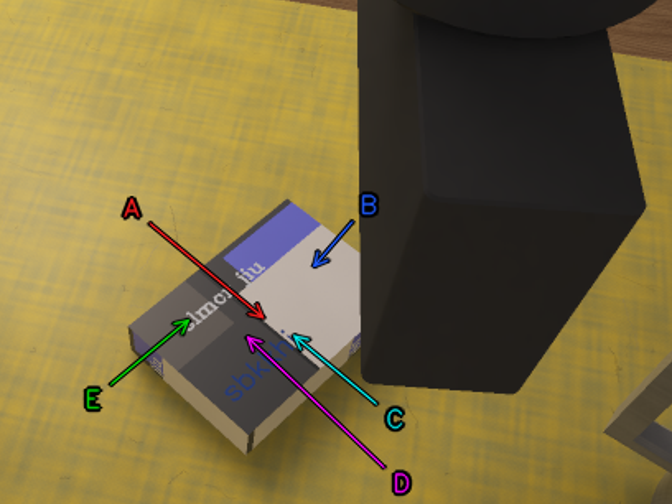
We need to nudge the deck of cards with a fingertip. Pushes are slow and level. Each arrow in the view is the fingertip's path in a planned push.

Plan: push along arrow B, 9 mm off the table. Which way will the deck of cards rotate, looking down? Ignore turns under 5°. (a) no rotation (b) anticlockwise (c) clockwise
a
